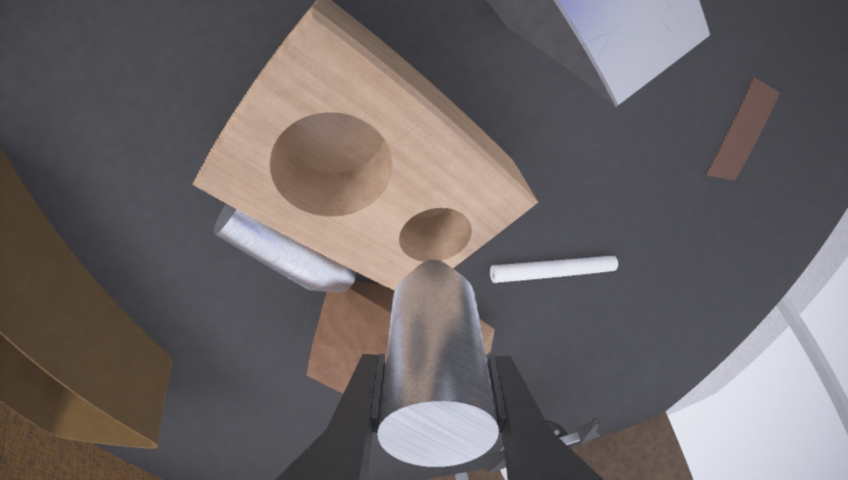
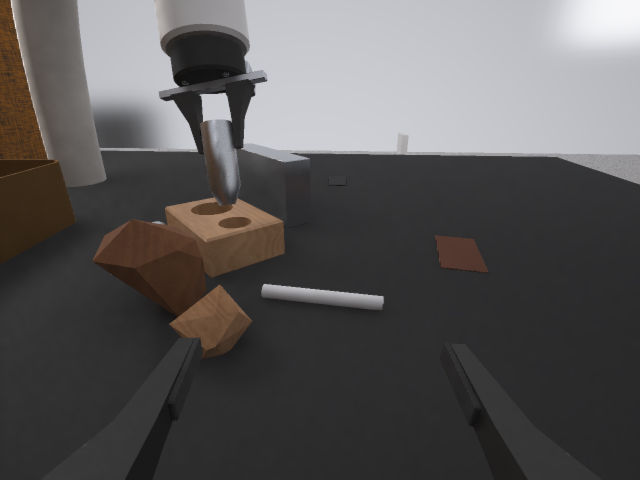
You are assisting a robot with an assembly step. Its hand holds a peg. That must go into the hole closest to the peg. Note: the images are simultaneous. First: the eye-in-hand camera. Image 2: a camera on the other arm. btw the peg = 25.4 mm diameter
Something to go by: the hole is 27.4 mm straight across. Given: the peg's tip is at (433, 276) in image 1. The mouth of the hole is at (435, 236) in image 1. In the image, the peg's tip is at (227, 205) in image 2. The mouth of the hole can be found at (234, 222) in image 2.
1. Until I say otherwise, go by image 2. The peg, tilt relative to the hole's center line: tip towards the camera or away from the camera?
towards

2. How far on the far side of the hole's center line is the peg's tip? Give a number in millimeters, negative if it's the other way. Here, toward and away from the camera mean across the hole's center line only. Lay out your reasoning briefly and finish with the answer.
Image 2: tip at (227, 205), hole at (234, 222)
Image 1: tip at (433, 276), hole at (435, 236)
Let g be the gap along the axis, d the offset away from image 2's camera, and s the offset to the right in image 2
s ≈ -4.5 mm
In image 2 it looks 14.6 mm out along the axis: 0.94 g + 0.35 d = 14.6
In image 1 it looks 12.9 mm out along the axis: 0.7 g - 0.7 d - 0.11 s = 12.9
Solving: g = 16.1 mm, d = -1.6 mm
Answer: -1.6

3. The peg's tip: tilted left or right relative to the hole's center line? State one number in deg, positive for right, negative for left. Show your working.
Tip at (227, 205)
50 mm back along its center line: (219, 143)
If it were straight, that would be at (220, 142)
The difference has a component of 2.1 px left
At about 1.32 px/mm, that's 2.1 / 1.32 = 1.6 mm
Its rear end leans asin(1.6 / 50) = 2° that way, so its tip points right
Answer: 2

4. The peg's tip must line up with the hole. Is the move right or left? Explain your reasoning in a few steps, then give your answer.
Tip at (227, 205), hole at (234, 222)
Gap along the axis ≈ 16.1 mm
Pushed straight in, it lands at (229, 223)
Its miss has a component of 5.5 px left
Scale that way ≈ 1.22 px/mm
Offset = 5.5 / 1.22 = 4.5 mm
Answer: right
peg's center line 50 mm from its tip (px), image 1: (436, 386)
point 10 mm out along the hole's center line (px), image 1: (440, 256)
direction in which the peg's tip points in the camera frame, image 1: [0.00, -0.45, 0.89]
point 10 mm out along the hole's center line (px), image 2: (233, 211)
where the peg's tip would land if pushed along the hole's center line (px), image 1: (425, 243)

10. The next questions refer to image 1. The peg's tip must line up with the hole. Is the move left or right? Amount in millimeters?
right, 4.2 mm

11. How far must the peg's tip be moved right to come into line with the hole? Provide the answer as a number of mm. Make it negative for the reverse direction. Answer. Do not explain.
4.2
